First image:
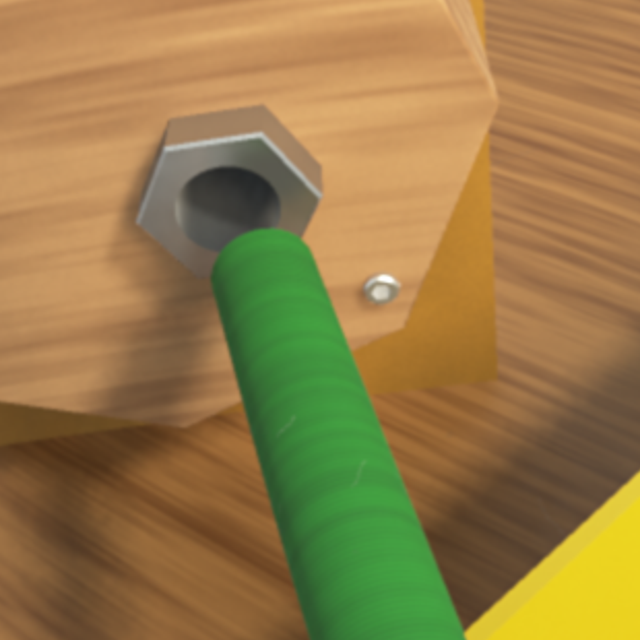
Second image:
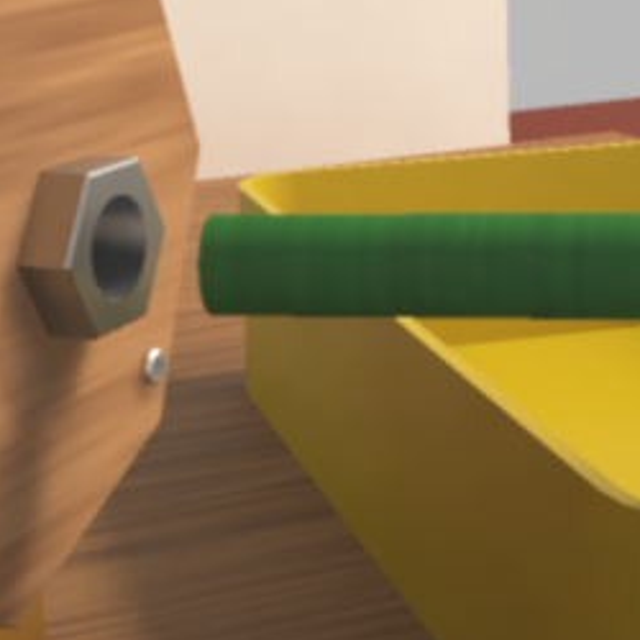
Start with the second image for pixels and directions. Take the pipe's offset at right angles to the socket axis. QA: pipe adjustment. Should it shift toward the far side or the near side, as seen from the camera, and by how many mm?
Near side, 4.7 mm

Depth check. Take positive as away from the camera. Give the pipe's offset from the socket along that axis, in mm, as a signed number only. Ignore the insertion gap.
+4.7

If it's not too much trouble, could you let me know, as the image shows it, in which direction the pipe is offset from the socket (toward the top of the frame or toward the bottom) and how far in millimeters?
Toward the bottom of the frame, 1.2 mm

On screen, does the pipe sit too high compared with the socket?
No

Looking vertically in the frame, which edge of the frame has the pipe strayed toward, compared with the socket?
The bottom edge

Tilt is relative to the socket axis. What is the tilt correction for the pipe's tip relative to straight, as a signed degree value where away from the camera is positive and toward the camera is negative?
+11°

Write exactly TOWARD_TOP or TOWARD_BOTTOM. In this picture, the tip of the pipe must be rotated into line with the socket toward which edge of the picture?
TOWARD_TOP

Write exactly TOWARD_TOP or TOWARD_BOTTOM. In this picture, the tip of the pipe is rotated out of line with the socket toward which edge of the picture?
TOWARD_BOTTOM

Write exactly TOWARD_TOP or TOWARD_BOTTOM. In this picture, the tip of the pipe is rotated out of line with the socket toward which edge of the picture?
TOWARD_BOTTOM
